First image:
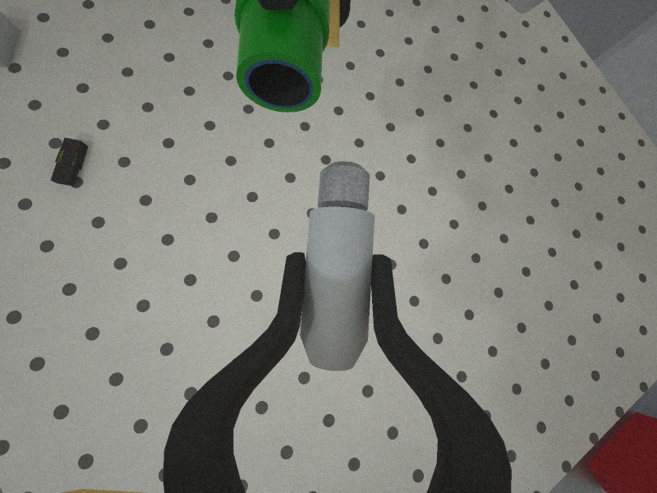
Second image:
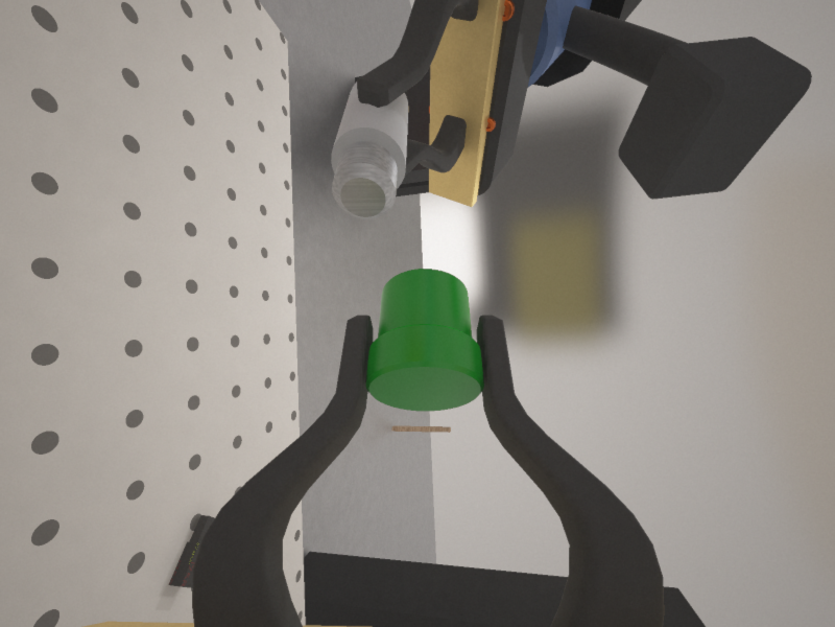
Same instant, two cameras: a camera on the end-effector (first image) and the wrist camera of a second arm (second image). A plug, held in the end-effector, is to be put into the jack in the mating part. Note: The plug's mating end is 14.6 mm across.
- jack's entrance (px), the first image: (279,87)
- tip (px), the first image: (345,168)
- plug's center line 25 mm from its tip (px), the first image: (339,253)
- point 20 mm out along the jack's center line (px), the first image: (275,163)
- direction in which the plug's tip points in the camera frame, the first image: [0.07, -0.99, 0.10]
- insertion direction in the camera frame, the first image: [0.04, -0.99, 0.12]
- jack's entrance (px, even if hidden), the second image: (424,298)
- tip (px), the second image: (363,198)
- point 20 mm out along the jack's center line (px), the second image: (424,240)
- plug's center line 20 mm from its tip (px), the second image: (370,153)
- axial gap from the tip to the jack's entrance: 15.1 mm
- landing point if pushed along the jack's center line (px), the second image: (355,245)
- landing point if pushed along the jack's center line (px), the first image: (346,120)
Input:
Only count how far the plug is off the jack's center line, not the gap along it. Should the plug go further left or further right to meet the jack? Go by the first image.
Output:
left
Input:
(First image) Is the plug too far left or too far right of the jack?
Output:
right
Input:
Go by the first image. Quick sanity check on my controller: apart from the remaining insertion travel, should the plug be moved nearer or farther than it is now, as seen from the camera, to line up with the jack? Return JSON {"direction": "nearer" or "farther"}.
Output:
{"direction": "nearer"}
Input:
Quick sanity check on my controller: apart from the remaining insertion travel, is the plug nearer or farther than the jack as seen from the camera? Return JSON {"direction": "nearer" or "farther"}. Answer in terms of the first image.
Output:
{"direction": "farther"}
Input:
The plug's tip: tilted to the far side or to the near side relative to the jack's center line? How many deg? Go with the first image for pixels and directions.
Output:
near side, 0.8°
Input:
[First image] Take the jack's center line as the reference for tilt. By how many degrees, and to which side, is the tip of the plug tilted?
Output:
2.1° to the right
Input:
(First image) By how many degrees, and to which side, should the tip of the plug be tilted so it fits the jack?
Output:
2.1° to the left
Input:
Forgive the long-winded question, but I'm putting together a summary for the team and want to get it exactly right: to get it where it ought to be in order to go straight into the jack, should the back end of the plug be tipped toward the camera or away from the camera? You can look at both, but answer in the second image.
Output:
Toward
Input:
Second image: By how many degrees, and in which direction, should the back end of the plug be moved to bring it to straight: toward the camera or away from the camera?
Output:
2.2°, toward the camera
